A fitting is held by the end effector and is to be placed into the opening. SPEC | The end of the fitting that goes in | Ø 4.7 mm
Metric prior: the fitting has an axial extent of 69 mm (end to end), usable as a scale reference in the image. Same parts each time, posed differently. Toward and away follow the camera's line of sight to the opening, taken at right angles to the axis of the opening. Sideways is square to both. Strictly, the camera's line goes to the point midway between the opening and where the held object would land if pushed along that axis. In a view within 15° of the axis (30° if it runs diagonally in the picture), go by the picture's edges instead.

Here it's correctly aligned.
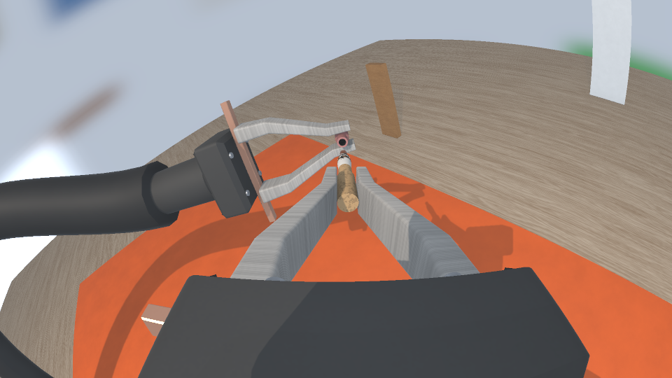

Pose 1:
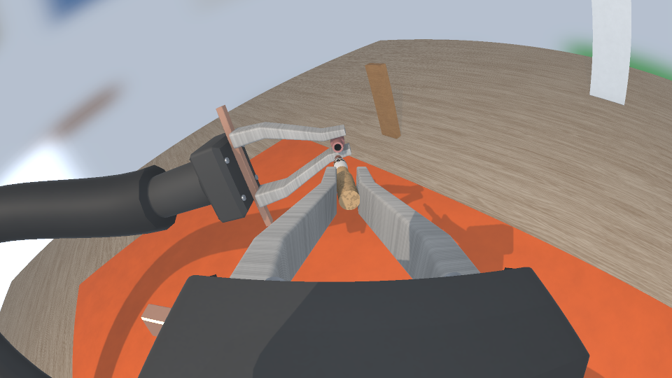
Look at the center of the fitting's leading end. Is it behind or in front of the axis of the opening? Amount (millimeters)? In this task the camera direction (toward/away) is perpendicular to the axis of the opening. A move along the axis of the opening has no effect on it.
0.0 mm

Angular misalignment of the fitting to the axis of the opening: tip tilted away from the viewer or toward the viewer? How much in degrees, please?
away, 4°

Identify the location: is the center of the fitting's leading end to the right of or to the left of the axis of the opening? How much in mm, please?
0.0 mm

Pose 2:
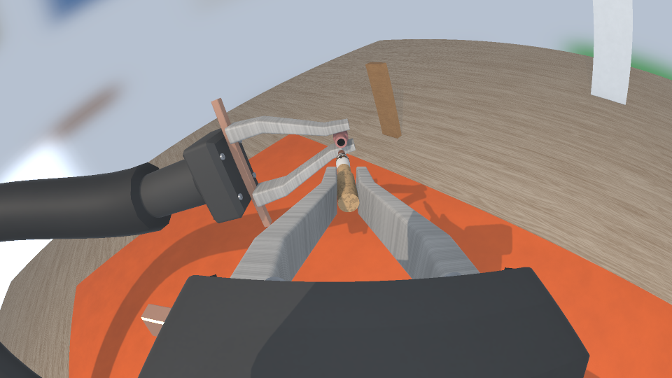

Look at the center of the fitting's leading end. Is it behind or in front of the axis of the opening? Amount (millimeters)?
behind, 4.1 mm

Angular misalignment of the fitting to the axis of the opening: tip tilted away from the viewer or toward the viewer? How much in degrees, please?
0°

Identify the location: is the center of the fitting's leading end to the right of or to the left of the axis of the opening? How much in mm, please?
left, 0.4 mm

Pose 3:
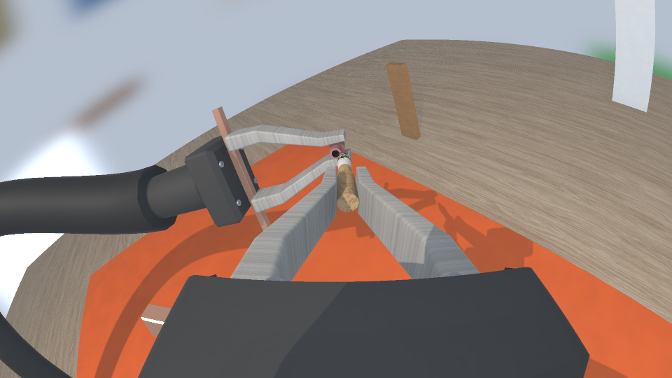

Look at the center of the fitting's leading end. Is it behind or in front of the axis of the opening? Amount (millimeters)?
in front, 4.6 mm

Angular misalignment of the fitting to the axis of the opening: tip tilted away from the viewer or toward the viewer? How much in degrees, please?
away, 1°

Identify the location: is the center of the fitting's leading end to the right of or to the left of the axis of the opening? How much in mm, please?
right, 5.2 mm

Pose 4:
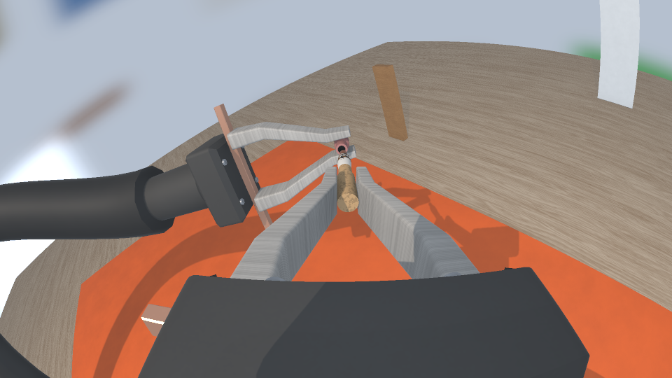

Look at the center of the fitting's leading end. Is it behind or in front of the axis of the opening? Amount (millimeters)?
in front, 0.7 mm

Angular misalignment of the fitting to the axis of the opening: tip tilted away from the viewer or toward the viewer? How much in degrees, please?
0°

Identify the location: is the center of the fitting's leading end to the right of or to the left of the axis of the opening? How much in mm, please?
right, 1.2 mm

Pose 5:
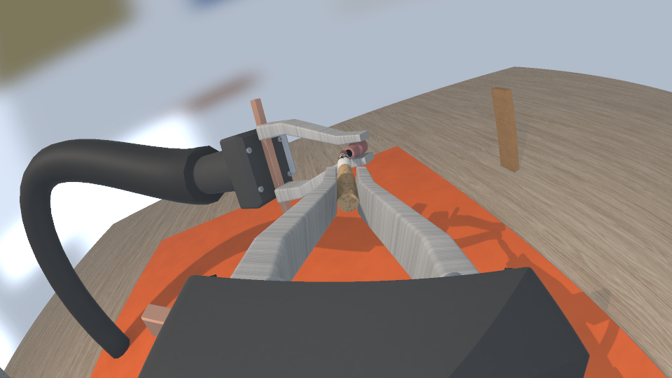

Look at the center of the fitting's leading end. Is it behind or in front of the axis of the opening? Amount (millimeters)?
behind, 1.7 mm

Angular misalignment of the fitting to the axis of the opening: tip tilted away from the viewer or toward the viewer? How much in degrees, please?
away, 21°

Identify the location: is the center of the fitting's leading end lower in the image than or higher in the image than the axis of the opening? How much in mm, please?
higher, 1.9 mm
